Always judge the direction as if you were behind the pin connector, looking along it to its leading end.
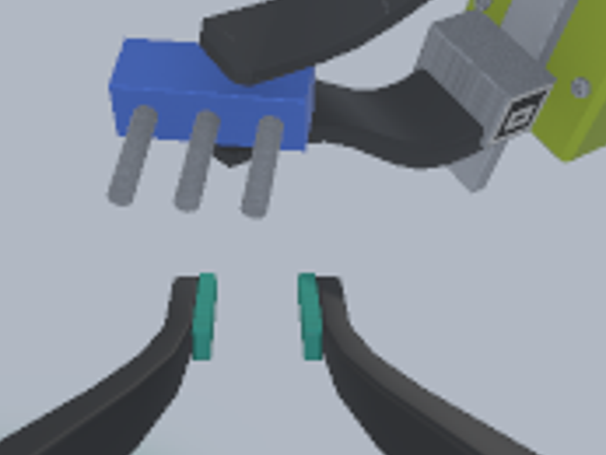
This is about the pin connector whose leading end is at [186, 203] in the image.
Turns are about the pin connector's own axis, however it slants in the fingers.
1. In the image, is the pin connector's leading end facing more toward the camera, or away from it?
Toward
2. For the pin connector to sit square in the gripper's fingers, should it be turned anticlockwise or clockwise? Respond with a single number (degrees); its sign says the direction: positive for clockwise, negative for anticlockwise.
-12
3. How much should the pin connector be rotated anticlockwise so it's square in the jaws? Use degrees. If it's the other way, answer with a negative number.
12
